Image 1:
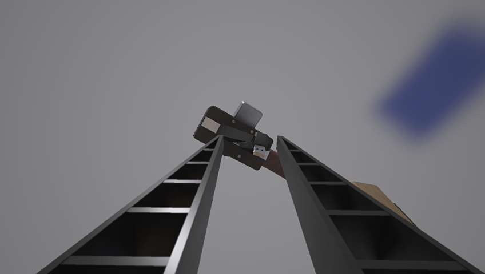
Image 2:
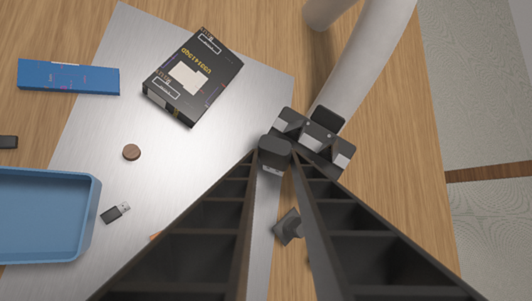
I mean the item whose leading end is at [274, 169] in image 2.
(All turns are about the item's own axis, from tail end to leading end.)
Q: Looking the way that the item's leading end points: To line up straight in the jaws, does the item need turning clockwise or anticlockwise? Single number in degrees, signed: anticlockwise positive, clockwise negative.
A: 21
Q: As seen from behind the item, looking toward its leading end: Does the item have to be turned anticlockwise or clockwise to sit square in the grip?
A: anticlockwise
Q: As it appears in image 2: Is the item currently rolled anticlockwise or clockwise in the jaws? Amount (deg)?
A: 21 deg clockwise
